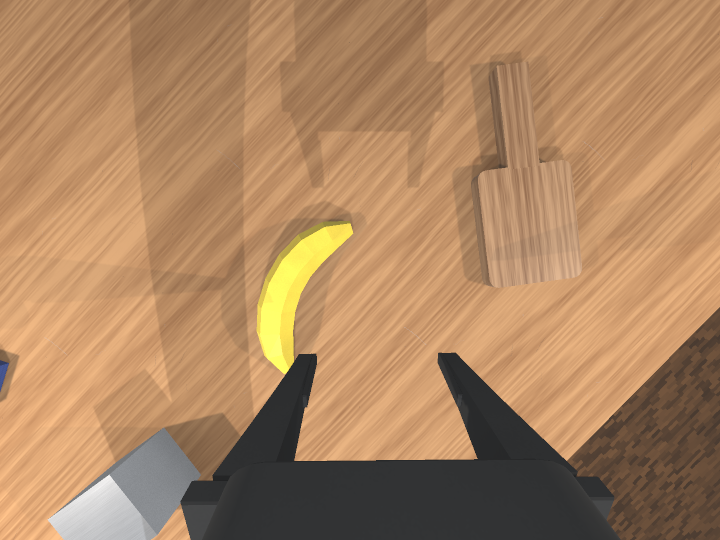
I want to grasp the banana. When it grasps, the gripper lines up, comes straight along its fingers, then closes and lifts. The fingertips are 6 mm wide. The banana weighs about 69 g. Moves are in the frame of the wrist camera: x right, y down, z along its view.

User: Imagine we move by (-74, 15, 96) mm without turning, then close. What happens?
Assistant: It's held firmly, and lifts cleanly.

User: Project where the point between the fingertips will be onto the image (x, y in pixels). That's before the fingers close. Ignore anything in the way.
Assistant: (285, 339)
